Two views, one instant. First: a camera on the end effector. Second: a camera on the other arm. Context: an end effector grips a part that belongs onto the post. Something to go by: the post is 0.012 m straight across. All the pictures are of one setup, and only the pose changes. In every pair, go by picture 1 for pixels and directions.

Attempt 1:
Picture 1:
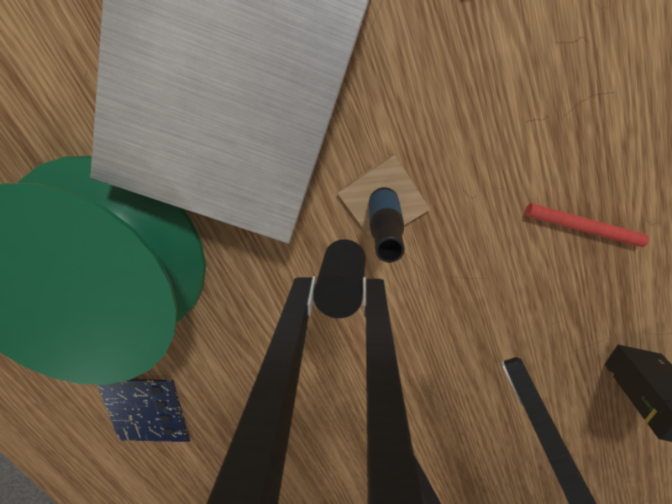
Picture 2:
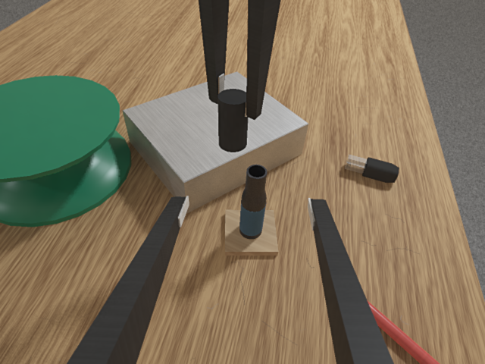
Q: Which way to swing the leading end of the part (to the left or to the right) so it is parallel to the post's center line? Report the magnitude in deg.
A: 3° left
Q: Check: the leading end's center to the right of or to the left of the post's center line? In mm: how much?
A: 18.0 mm left
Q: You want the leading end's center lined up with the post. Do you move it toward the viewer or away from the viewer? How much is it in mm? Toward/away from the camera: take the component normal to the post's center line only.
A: 2.3 mm away
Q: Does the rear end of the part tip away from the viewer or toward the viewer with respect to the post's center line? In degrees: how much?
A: 3° toward
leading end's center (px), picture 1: (345, 258)
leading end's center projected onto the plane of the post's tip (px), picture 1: (345, 246)

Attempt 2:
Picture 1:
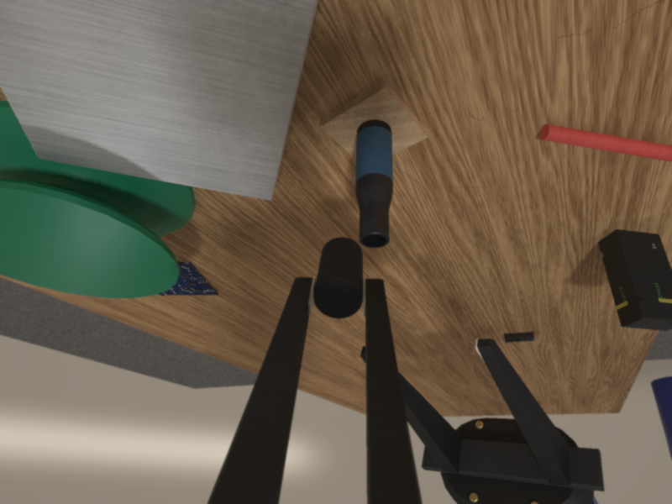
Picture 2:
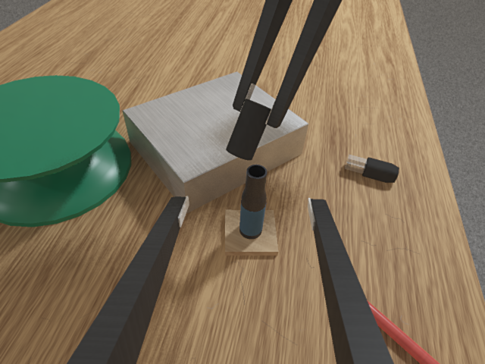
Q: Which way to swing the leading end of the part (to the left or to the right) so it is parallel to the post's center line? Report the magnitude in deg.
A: 0°
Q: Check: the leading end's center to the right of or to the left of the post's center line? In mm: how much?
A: 12.5 mm left
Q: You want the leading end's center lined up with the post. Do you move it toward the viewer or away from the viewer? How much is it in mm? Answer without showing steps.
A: 0.9 mm toward
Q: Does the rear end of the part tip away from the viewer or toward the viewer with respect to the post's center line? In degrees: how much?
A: 35° toward
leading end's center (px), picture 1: (341, 255)
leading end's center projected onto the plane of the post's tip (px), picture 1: (342, 241)

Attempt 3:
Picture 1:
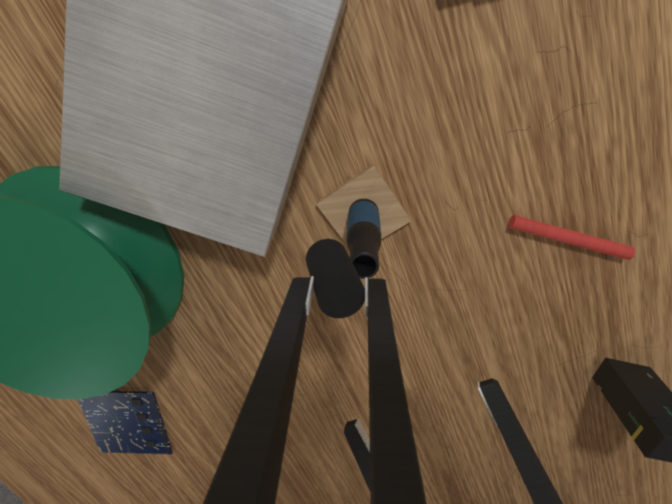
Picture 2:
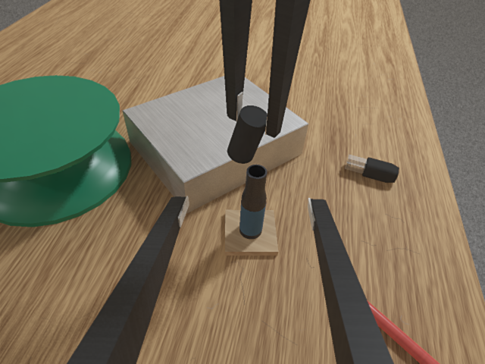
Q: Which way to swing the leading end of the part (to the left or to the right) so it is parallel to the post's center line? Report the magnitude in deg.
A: 14° right
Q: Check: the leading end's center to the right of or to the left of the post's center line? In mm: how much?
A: 15.1 mm left
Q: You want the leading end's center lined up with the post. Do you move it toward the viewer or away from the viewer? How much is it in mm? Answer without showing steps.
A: 4.0 mm away
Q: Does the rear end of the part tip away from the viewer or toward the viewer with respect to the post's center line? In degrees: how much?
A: 2° toward
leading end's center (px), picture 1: (326, 257)
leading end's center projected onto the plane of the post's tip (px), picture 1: (326, 254)
